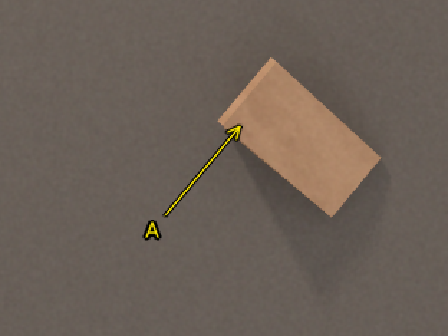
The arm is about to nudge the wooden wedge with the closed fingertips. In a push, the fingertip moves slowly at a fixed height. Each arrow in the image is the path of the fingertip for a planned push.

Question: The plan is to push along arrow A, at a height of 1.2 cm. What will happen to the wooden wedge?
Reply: It slides, and turns clockwise by about 25° (seen from above).

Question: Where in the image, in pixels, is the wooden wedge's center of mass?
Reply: [288, 129]

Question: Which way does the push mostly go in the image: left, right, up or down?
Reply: up

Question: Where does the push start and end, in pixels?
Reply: From [165, 215] to [239, 126]
